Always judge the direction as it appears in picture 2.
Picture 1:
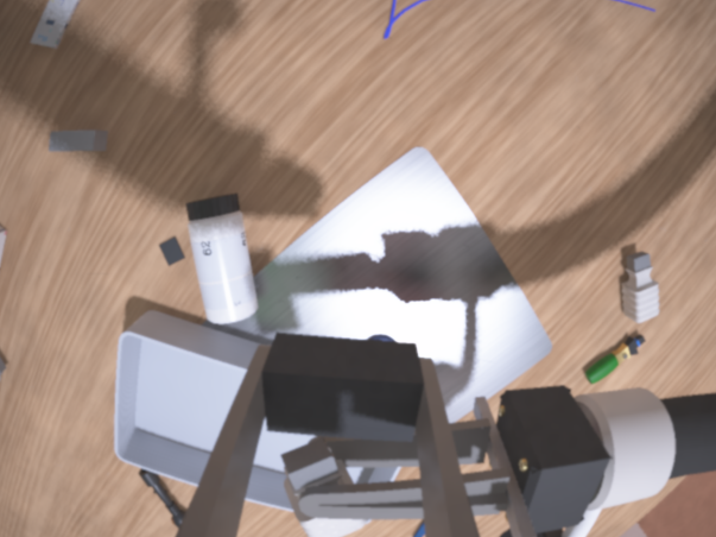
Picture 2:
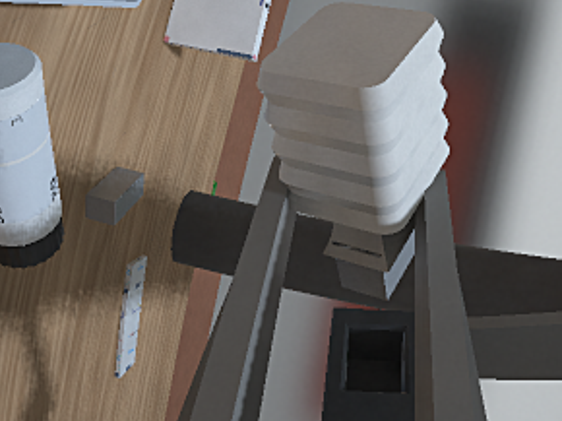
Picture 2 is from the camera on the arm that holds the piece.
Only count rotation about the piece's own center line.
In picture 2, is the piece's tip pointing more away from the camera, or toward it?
Away

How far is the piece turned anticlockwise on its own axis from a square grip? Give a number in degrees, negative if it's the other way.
-23
